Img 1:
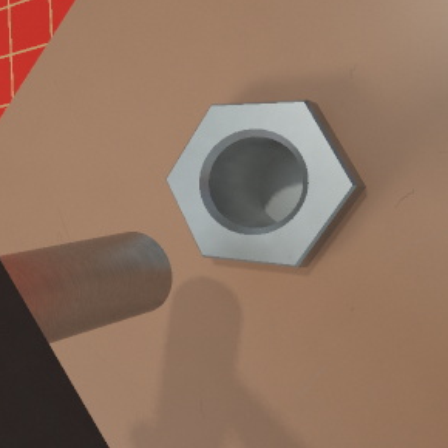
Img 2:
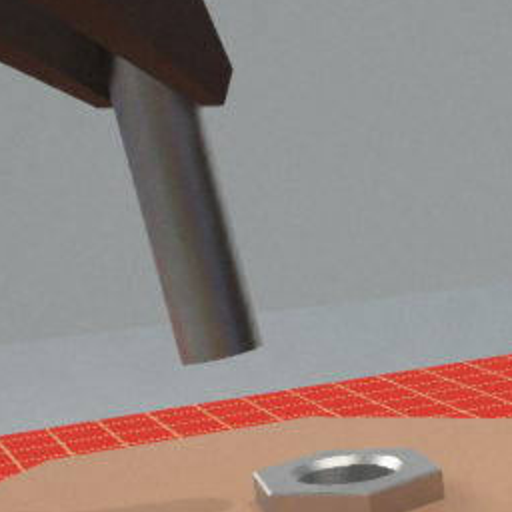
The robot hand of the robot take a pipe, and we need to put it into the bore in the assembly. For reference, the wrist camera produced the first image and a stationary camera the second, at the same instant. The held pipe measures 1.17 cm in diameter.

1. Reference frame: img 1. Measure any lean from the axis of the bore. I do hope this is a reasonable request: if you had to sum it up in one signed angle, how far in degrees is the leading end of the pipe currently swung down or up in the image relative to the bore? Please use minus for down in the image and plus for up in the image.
+7°
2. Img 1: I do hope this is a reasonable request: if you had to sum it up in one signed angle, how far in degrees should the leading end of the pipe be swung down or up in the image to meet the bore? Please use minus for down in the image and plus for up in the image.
-7°
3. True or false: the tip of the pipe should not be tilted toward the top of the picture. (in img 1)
True
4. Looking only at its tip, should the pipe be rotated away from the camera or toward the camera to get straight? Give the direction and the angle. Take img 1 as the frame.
Away from the camera, 5°
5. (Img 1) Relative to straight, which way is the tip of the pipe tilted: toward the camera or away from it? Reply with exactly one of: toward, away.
toward
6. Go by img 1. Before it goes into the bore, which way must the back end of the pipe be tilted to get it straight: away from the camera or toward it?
The back end must be tilted 5° toward the camera.
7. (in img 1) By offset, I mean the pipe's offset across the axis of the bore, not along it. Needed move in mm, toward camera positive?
9.5 mm
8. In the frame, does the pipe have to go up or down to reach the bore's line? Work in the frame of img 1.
It has to go up in the frame.
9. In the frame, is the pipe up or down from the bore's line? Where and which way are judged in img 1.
It's down from the line in the frame.
